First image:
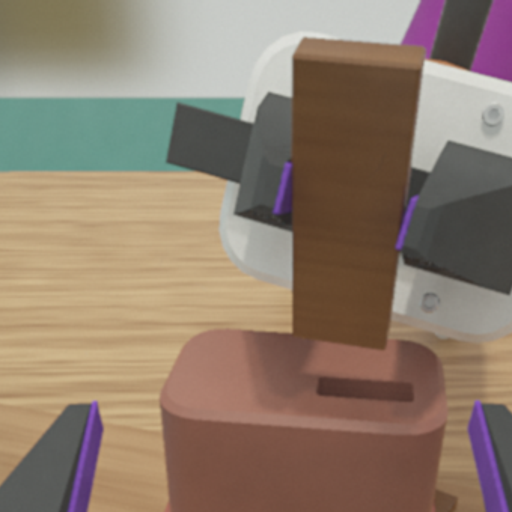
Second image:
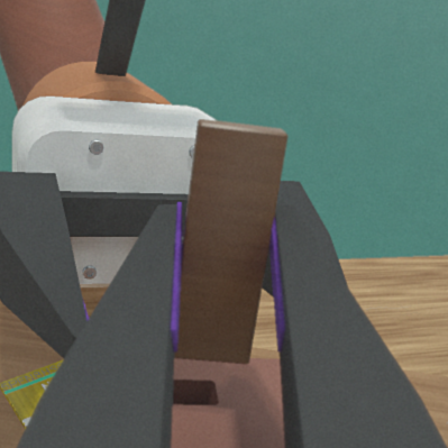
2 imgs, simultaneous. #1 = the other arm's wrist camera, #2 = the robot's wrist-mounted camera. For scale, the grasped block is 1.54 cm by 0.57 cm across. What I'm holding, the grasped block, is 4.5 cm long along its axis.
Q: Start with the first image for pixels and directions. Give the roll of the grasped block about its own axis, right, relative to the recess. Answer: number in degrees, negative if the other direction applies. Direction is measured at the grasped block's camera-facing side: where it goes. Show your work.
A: Across its bottom, its midline runs from (297, 327) to (385, 340)
Matched to the recess, that would run from (296, 331) to (385, 337)
So it's rolled about 7° left
So: -7

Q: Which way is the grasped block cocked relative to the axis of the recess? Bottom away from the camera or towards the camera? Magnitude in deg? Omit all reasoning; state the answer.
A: 16° away

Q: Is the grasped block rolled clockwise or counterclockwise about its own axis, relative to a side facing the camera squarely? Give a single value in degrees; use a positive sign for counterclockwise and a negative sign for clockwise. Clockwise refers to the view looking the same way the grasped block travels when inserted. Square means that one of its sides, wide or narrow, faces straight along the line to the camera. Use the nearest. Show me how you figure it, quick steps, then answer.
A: Across its bottom, its midline runs from (297, 327) to (385, 340)
Square to the camera, that would run from (296, 331) to (385, 336)
So it's rolled about 9° clockwise
So: -9

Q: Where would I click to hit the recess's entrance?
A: (365, 389)

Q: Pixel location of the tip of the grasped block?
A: (341, 334)

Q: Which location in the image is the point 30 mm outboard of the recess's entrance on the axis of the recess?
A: (380, 215)

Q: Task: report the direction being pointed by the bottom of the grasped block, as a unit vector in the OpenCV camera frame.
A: [0.02, 0.63, 0.77]

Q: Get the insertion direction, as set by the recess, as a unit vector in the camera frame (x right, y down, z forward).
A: [0.00, 0.82, 0.58]

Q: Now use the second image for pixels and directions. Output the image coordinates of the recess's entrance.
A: (177, 391)

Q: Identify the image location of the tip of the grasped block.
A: (208, 355)

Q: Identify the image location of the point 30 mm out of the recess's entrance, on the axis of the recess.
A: (203, 274)

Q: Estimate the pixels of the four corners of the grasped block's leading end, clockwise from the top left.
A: (171, 346), (244, 352), (247, 364), (171, 358)

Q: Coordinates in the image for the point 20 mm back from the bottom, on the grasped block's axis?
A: (222, 259)

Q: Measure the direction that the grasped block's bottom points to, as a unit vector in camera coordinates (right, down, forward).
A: [-0.13, 0.94, 0.32]

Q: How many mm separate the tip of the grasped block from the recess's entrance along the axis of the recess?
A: 10.3 mm

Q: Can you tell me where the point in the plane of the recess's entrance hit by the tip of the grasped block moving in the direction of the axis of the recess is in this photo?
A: (199, 391)

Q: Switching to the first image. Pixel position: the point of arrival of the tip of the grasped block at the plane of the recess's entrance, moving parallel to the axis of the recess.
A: (337, 388)
